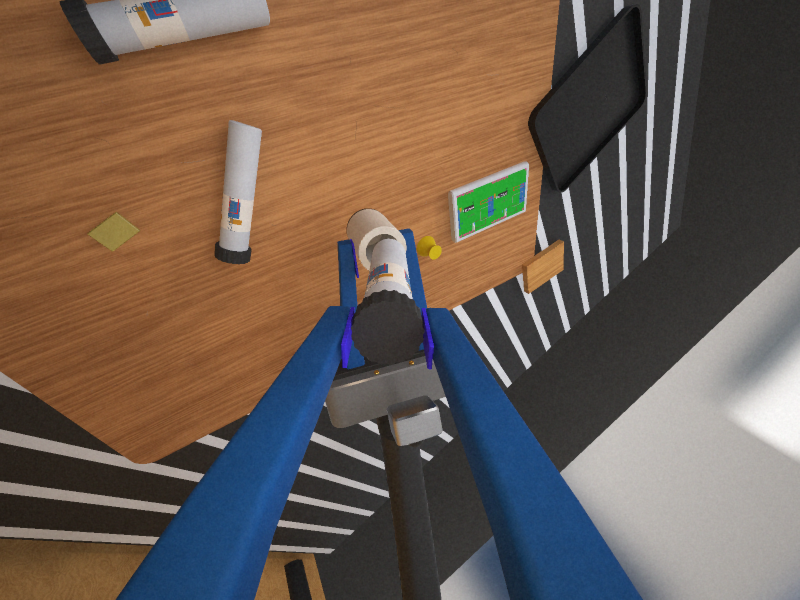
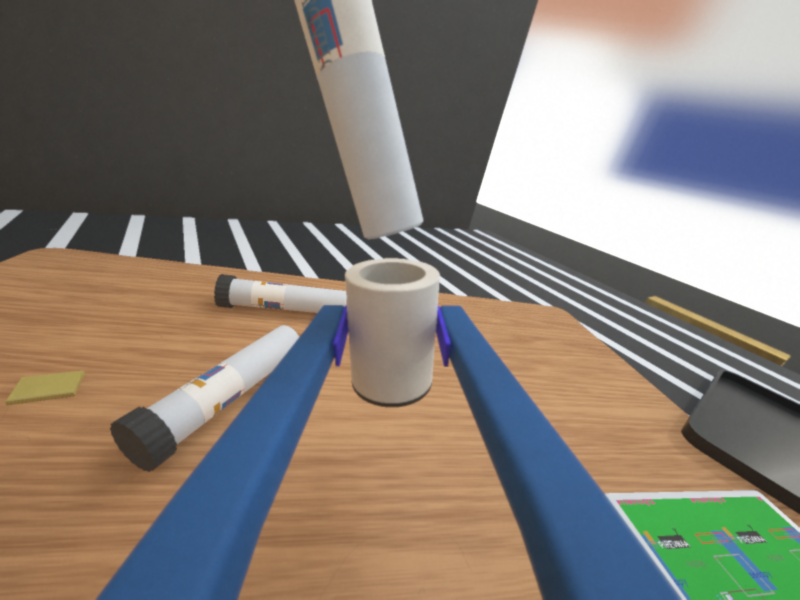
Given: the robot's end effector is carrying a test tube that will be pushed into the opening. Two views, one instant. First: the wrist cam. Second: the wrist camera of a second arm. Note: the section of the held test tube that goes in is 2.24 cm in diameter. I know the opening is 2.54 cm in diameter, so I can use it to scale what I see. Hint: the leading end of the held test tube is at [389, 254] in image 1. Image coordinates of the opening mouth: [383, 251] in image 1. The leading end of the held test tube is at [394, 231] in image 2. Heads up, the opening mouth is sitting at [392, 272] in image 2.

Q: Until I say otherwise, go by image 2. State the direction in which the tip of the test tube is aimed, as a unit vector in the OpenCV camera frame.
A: [0.26, 0.92, 0.29]

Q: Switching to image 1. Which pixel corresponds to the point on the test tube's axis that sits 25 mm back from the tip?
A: [388, 266]

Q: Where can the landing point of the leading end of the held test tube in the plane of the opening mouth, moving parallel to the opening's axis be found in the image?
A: [383, 247]

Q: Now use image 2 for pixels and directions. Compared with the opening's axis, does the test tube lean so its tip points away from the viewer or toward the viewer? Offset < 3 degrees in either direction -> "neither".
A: toward

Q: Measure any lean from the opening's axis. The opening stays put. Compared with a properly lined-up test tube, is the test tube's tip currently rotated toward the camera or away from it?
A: The tip is rotated 8° toward the camera.

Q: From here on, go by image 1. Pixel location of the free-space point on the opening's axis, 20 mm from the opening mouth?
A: [390, 261]

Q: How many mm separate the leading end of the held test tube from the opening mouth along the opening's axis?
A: 14.9 mm

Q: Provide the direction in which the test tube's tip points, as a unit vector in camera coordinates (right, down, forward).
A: [-0.01, -0.42, 0.91]

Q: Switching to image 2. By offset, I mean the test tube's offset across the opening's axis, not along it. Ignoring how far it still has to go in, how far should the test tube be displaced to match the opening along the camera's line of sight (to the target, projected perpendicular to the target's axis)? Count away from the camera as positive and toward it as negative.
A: -3.0 mm

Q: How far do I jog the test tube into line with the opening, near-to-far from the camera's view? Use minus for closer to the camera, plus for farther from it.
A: -3.0 mm

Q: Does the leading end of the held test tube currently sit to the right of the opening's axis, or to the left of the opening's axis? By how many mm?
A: 0.5 mm right

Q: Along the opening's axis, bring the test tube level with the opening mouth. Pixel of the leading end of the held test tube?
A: [393, 269]

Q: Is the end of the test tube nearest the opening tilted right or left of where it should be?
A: right

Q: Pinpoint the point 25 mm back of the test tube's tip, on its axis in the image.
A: [375, 160]
